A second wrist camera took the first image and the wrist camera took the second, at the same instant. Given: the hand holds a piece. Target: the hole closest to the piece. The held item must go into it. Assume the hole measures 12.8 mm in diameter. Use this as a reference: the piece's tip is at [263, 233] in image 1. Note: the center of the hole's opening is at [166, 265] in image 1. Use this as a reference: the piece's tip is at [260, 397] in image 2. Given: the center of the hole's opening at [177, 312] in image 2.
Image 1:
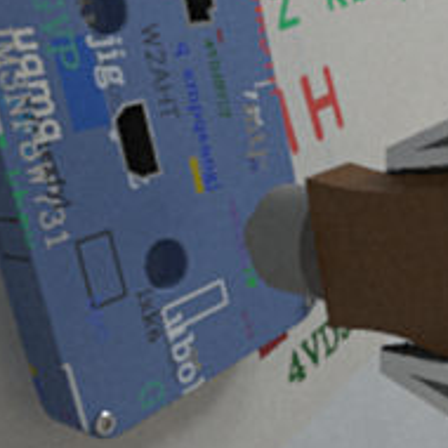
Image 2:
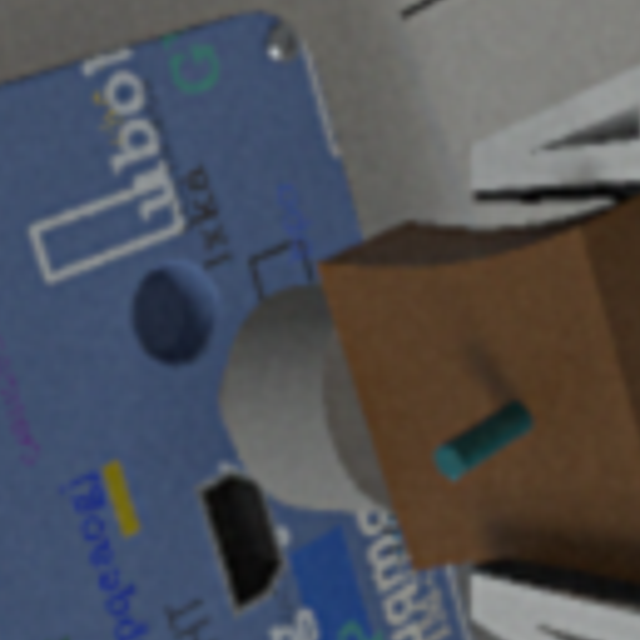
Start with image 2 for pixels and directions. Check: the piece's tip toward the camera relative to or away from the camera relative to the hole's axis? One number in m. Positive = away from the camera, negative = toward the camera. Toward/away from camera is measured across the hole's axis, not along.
-0.0053

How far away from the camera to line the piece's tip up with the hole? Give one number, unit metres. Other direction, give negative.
0.0053

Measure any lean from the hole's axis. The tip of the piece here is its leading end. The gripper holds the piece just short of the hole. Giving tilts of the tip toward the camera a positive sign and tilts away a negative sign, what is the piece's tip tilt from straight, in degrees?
+3°

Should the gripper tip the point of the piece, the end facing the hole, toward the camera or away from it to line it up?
Away from it

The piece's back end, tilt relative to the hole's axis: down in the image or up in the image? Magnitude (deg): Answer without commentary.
up, 4°

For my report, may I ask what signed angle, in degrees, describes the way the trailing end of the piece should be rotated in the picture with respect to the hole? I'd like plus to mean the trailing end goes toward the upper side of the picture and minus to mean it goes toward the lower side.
-4°
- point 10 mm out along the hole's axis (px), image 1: [191, 267]
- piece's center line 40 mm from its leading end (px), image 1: [399, 254]
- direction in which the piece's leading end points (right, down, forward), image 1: [-0.68, -0.08, 0.73]
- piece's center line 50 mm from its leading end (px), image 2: [618, 389]
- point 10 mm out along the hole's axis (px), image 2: [218, 314]
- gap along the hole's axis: 0.0281 m
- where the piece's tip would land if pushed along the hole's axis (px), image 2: [136, 383]
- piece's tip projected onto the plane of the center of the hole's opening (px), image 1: [187, 230]

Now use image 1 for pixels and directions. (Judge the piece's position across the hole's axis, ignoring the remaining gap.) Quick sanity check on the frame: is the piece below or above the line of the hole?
Above

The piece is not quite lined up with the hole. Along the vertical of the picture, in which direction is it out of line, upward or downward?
Upward
